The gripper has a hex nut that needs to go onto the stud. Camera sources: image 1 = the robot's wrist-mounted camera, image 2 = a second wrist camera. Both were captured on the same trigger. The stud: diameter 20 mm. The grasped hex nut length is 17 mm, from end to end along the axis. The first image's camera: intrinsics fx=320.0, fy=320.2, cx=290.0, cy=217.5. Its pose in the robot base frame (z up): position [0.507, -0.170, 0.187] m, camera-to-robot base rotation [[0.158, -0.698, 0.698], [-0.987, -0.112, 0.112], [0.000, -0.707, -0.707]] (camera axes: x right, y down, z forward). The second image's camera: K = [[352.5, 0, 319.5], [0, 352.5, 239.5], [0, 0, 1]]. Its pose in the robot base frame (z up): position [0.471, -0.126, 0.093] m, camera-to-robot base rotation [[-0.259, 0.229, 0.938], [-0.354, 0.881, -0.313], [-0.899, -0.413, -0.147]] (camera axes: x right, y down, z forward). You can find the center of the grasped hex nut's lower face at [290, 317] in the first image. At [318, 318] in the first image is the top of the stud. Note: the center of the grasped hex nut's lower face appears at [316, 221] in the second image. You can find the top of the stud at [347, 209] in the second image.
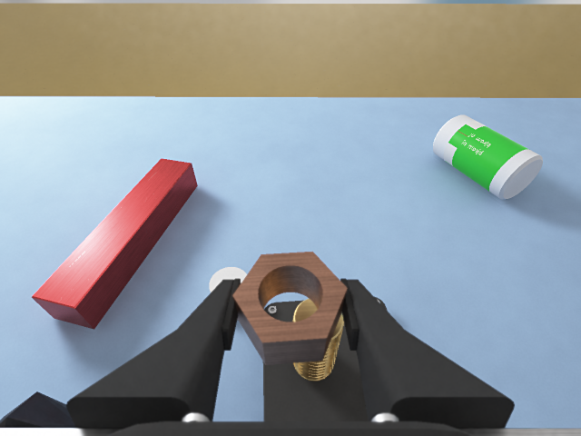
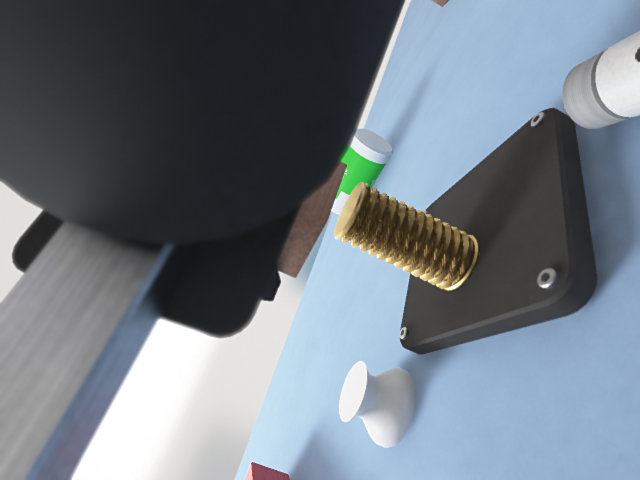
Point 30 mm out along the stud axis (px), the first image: [324, 272]
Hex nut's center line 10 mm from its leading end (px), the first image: [290, 303]
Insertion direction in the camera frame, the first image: [0.00, 0.71, 0.71]
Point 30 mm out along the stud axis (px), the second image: [257, 166]
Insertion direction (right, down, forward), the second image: [0.90, 0.41, 0.15]
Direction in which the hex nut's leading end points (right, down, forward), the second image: [0.90, 0.41, 0.15]
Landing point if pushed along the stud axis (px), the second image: [342, 233]
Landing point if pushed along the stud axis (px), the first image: [290, 328]
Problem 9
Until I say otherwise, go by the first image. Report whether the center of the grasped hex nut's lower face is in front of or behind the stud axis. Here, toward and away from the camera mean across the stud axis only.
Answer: In front
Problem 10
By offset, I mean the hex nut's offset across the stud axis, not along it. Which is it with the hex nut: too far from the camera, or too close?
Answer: Too close to the camera, 5 mm.
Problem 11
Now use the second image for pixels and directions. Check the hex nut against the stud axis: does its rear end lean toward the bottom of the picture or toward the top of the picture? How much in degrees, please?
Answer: 0 degrees
